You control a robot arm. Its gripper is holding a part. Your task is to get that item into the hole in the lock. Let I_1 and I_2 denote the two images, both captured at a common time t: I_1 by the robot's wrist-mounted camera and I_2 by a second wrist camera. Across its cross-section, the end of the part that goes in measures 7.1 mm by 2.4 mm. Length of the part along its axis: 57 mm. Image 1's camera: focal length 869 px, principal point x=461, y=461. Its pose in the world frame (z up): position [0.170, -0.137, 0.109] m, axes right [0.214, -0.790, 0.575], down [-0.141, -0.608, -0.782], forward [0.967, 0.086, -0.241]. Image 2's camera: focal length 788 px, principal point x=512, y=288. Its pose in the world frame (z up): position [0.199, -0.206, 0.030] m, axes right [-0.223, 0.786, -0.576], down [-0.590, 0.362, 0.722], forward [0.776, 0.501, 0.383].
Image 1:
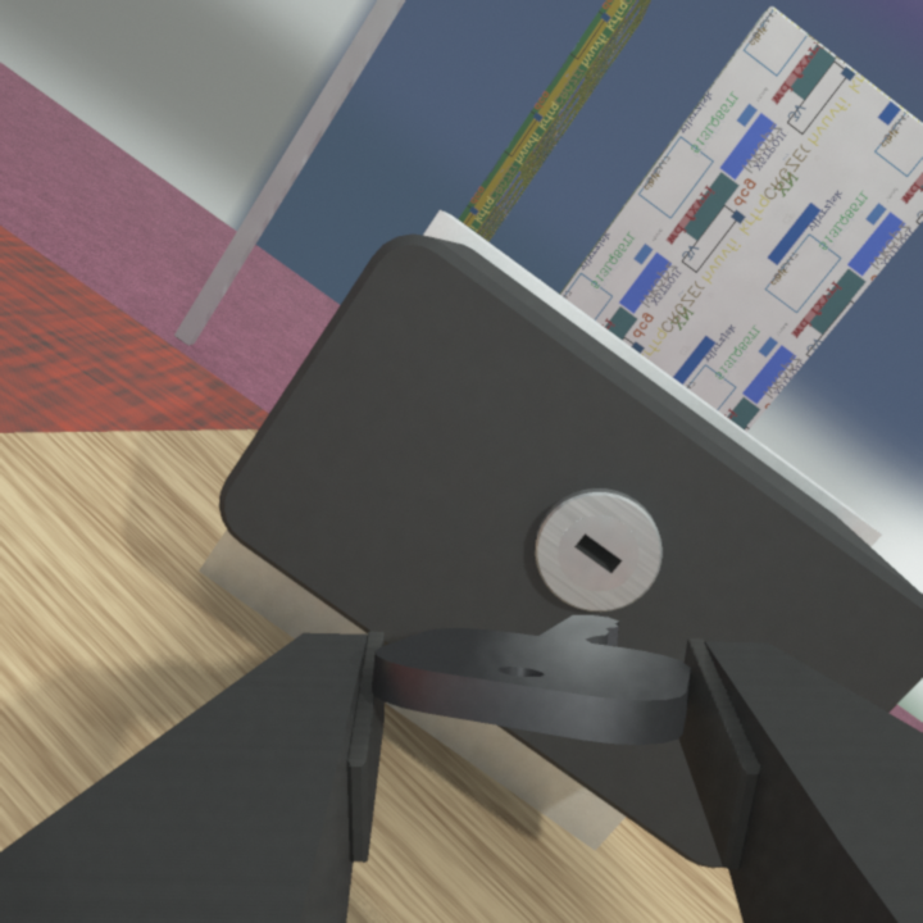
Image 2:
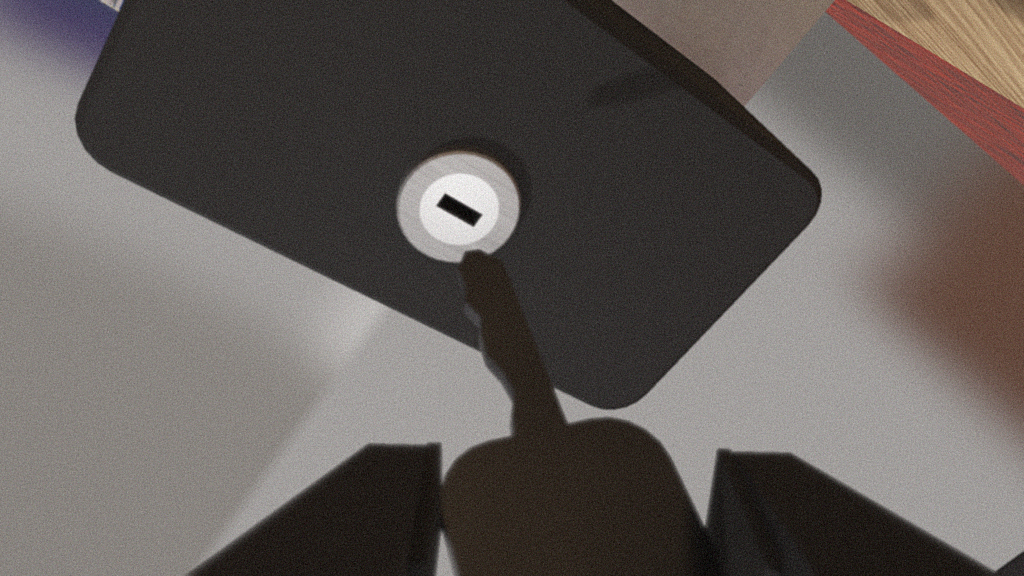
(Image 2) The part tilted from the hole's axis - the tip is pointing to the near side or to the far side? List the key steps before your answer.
If it were straight, the part would be seen about 31° from end-on
It's seen about 49° from end-on
Its rear end leans 49 - 31 = 18° to the far side, so its tip points to the near side
=> Near side

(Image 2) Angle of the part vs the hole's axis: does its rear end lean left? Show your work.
Tip at x=471, y=255
30 mm back along its center line: x=538, y=435
If it were straight, that would be at x=493, y=393
The difference has a component of 40.3 px right
At about 8.79 px/mm, that's 40.3 / 8.79 = 4.6 mm
Its rear end leans asin(4.6 / 30) = 9° that way, so its tip points left
=> No

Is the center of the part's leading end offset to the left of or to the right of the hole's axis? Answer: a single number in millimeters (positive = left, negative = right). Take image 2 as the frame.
-0.8

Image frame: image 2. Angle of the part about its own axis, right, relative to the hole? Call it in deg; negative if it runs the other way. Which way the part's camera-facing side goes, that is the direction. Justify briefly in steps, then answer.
Across its tip, its midline runs from x=464, y=256 to x=479, y=254
Matched to the hole, that would run from x=465, y=253 to x=477, y=257
So it's rolled about 33° left
=> -33

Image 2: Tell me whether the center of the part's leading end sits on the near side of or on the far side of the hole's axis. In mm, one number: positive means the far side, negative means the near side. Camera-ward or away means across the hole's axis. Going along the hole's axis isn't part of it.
-3.5

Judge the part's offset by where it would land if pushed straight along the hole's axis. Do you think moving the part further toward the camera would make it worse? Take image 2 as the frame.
Yes
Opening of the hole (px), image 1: x=598, y=553
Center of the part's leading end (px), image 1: x=600, y=624
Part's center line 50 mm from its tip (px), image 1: x=523, y=688
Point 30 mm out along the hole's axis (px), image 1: x=607, y=627
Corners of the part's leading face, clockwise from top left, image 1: x=593, y=615, x=608, y=617, x=607, y=634, x=592, y=632
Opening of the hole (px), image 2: x=459, y=210
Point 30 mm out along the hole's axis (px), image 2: x=474, y=312
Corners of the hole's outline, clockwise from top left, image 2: x=444, y=192, x=483, y=214, x=473, y=227, x=435, y=205
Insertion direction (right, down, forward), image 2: [-0.12, -0.54, 0.83]
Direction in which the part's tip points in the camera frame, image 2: [-0.29, -0.73, 0.62]
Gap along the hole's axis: 21.1 mm
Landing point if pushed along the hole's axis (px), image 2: x=461, y=190
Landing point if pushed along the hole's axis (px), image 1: x=594, y=573

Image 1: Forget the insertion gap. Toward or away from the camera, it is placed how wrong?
Too far away from the camera

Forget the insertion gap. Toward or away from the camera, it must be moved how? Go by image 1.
Toward the camera
